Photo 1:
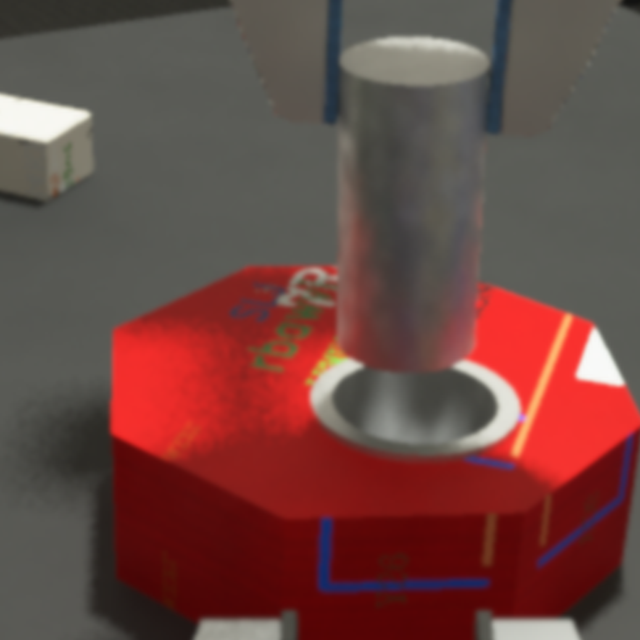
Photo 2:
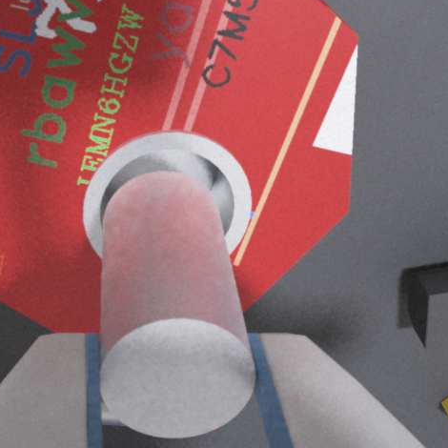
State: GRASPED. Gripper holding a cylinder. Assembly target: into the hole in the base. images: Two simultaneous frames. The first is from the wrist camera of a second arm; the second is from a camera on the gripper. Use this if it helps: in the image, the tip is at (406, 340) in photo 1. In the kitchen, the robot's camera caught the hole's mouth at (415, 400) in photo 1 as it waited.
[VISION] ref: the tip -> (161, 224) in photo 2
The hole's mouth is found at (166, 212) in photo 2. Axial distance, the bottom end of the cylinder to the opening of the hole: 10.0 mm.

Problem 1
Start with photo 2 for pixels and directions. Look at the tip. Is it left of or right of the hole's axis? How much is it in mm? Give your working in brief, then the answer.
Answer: Tip at (161, 224), hole at (166, 212)
Gap along the axis ≈ 10.0 mm
Pushed straight in, it lands at (157, 201)
Its miss has a component of 7.7 px left
Scale that way ≈ 4.8 px/mm
Offset = 7.7 / 4.8 = 1.6 mm
So: 1.6 mm left
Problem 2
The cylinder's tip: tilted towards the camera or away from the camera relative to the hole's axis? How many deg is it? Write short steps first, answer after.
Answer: If it were straight, the cylinder would be seen about 29° from end-on
It's seen about 29° from end-on
Its back end leans 29 - 29 = 0°
So: 0°
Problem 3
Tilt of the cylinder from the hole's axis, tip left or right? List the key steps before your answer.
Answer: Tip at (161, 224)
30 mm back along its center line: (169, 311)
If it were straight, that would be at (176, 311)
The difference has a component of 6.3 px left
At about 5.99 px/mm, that's 6.3 / 5.99 = 1.1 mm
Its back end leans asin(1.1 / 30) = 2° that way, so its tip points right
So: Right
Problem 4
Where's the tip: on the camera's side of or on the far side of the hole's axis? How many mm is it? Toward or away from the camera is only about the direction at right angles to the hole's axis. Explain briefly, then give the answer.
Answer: Photo 2: tip at (161, 224), hole at (166, 212)
Photo 1: tip at (406, 340), hole at (415, 400)
Let g be the gap along the axis, d the offset away from photo 2's camera, and s the offset to the right in photo 2
s ≈ -1.6 mm
In photo 2 it looks 2.1 mm out along the axis: 0.48 g + 0.88 d + 0.01 s = 2.1
In photo 1 it looks 9.9 mm out along the axis: 0.87 g - 0.48 d + 0.12 s = 9.9
Solving: g = 9.9 mm, d = -3.0 mm
So: 3.0 mm to the camera's side
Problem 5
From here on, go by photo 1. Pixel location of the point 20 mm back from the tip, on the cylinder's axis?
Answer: (409, 230)
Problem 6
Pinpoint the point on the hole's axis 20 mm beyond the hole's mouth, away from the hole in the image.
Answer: (423, 294)
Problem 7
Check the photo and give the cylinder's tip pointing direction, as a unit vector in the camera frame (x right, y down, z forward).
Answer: [-0.01, 0.87, 0.49]
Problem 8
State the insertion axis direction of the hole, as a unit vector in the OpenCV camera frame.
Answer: [-0.05, 0.87, 0.49]
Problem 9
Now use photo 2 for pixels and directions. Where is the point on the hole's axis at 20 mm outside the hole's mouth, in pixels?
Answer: (176, 262)
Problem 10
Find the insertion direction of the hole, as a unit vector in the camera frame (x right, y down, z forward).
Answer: [0.00, -0.60, 0.80]
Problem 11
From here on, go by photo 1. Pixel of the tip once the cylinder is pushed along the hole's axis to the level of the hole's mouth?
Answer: (402, 392)
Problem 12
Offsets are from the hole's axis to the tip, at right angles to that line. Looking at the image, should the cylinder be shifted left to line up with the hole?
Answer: No
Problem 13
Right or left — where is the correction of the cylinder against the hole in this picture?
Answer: Right
